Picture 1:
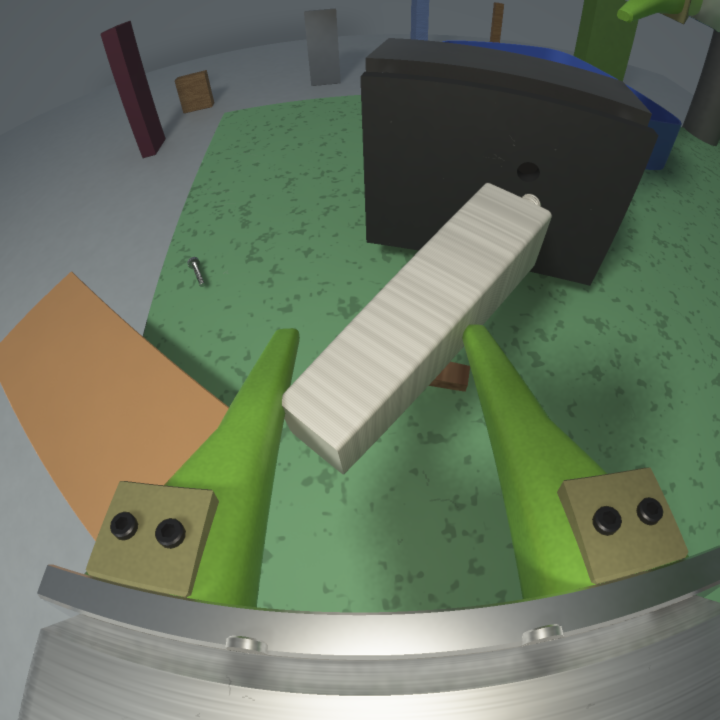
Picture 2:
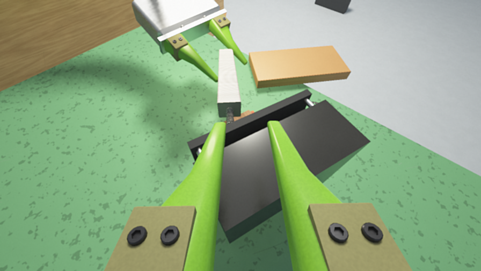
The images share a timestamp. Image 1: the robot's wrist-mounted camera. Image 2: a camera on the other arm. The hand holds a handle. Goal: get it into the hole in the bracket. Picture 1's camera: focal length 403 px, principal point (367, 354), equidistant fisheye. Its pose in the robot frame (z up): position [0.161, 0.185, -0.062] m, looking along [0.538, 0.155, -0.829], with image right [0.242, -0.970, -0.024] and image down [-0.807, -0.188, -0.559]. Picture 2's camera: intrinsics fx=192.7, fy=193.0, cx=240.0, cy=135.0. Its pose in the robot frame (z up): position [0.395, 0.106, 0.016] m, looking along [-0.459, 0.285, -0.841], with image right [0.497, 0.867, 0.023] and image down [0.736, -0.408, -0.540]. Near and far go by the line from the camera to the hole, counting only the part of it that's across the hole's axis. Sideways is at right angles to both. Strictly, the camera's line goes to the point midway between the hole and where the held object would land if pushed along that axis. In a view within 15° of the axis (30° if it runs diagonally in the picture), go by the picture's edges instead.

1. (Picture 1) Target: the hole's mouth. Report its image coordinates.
(528, 172)
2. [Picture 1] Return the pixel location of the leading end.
(531, 203)
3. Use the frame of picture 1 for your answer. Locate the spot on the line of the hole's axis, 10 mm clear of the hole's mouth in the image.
(529, 184)
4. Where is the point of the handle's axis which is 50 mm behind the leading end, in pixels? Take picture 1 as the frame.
(466, 274)
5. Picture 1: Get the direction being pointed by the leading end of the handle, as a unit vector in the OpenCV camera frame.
[0.63, -0.65, 0.42]
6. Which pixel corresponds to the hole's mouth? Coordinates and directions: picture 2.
(241, 138)
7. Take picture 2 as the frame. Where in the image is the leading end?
(230, 124)
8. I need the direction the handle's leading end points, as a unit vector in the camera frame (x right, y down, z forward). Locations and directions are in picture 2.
[0.08, 0.84, -0.54]
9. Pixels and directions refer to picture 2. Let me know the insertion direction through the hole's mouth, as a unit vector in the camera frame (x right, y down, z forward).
[0.50, 0.74, -0.46]
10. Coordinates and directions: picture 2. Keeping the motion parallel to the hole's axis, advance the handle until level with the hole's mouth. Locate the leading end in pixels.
(240, 139)
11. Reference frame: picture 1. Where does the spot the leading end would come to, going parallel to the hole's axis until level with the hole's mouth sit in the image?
(528, 176)
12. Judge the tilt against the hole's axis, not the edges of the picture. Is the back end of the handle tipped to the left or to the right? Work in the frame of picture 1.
left
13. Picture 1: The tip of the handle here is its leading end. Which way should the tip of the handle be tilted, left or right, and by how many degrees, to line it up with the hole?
Left, 24.0 degrees
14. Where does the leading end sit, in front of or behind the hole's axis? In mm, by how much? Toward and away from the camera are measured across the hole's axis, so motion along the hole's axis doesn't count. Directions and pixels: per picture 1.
Behind, 2.0 mm
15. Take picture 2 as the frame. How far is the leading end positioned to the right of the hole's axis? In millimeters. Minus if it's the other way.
-0.9
